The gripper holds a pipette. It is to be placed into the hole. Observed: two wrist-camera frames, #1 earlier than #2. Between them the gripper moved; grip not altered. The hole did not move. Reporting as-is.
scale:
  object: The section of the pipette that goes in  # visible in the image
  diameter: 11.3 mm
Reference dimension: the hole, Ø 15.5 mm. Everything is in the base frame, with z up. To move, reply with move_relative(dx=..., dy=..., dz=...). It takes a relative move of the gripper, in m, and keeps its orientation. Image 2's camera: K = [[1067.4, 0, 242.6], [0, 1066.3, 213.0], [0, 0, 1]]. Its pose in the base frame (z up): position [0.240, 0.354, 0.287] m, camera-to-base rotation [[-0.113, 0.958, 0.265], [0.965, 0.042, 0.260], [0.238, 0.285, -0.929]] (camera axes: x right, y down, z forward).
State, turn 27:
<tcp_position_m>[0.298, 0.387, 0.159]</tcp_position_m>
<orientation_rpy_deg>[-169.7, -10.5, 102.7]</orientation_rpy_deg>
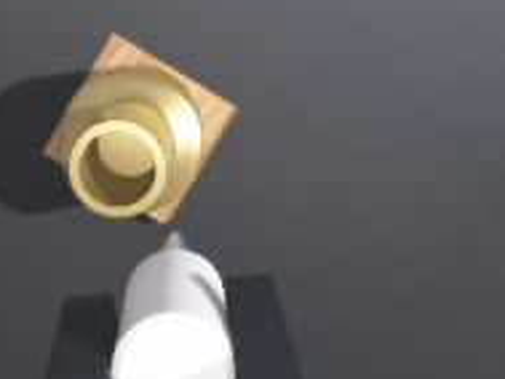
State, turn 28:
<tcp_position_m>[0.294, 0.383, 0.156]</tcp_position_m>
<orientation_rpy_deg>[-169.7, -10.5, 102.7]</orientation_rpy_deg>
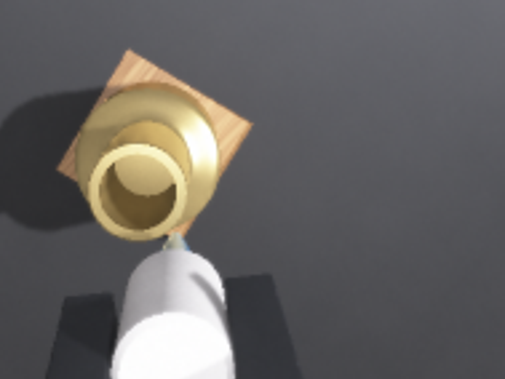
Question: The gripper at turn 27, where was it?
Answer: [0.298, 0.387, 0.159]
